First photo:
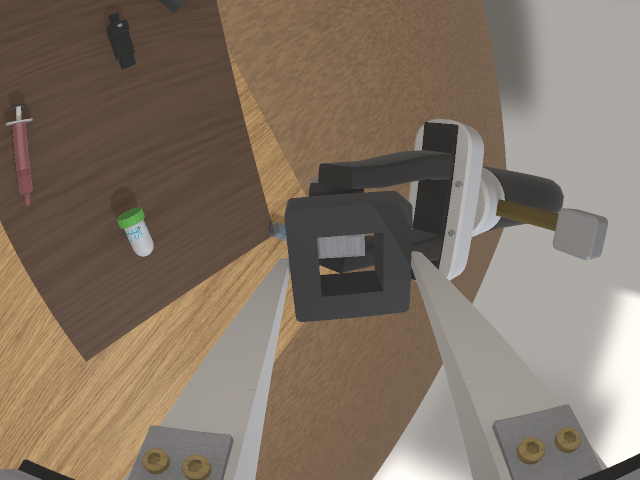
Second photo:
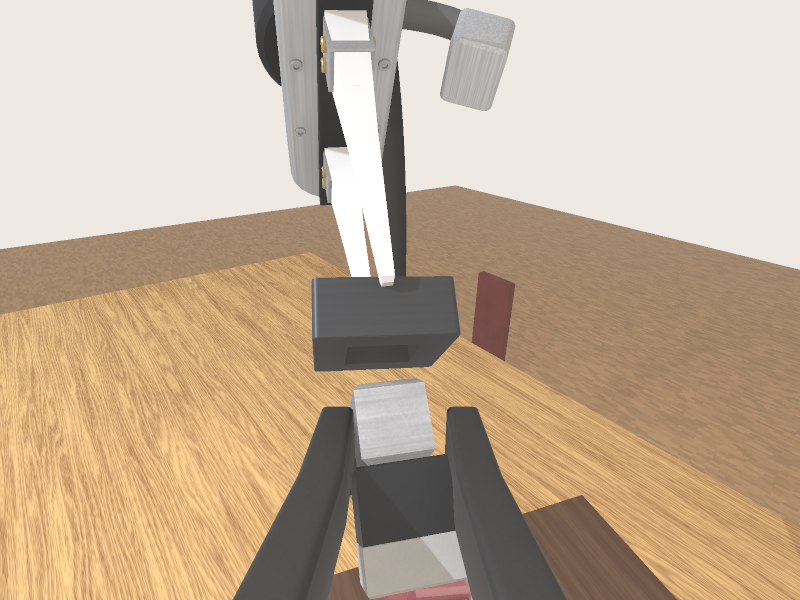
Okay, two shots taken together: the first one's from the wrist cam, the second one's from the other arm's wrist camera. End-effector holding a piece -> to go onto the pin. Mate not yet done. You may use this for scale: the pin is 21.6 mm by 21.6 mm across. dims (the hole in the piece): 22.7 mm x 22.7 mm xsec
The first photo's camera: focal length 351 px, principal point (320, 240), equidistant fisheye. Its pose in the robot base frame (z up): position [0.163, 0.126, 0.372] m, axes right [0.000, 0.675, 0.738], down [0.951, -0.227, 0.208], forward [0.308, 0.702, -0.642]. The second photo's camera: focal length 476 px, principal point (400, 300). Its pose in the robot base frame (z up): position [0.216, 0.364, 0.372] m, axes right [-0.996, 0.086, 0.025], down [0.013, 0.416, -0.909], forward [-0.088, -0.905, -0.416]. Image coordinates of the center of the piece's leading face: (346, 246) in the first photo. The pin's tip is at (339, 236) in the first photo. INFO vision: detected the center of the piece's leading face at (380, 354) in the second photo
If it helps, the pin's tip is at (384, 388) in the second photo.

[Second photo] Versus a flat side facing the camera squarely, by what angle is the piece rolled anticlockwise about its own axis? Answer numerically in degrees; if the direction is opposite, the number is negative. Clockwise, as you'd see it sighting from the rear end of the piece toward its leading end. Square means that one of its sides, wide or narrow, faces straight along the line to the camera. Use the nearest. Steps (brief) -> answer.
Across its leading end, its midline runs from (313, 357) to (444, 352)
Square to the camera, that would run from (314, 359) to (446, 350)
So it's rolled about 7° anticlockwise
=> 7
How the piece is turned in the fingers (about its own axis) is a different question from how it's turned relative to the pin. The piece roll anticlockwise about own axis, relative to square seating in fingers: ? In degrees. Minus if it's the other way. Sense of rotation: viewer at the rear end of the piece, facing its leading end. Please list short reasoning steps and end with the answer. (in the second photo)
Across its leading end, its midline runs from (313, 357) to (444, 352)
Square in the fingers, that would run from (313, 357) to (445, 352)
So it's rolled about 0°
=> 0
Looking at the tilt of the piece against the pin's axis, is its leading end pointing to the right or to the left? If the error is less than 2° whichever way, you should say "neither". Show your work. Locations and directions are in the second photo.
Leading end at (380, 354)
10 mm back along its center line: (378, 325)
If it were straight, that would be at (376, 326)
The difference has a component of 2.3 px to the right
At about 3.0 px/mm, that's 2.3 / 3.0 = 0.8 mm
Its rear end leans asin(0.8 / 10) = 5° that way, so its leading end points to the left
=> left
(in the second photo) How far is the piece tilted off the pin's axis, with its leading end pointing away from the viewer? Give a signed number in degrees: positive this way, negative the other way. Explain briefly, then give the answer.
Leading end at (380, 354)
10 mm back along its center line: (378, 325)
If it were straight, that would be at (376, 326)
The difference has a component of 0.5 px toward the viewer
At about 1.03 px/mm, that's 0.5 / 1.03 = 0.5 mm
Its rear end leans asin(0.5 / 10) = 3° that way, so its leading end points away from the viewer
=> 3
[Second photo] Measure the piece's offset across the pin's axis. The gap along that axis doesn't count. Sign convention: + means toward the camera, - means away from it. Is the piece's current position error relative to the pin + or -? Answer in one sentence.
The error is +.
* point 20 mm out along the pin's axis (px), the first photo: (341, 258)
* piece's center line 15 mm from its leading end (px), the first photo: (350, 261)
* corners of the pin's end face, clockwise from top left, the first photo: (317, 218), (359, 216), (360, 254), (320, 256)
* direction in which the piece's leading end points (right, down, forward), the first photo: [-0.04, -0.34, 0.94]
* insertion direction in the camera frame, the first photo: [0.01, -0.41, 0.91]
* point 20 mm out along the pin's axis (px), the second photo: (376, 329)
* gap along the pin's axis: 10.5 mm
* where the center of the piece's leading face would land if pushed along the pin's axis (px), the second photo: (385, 386)
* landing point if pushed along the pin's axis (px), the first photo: (344, 236)
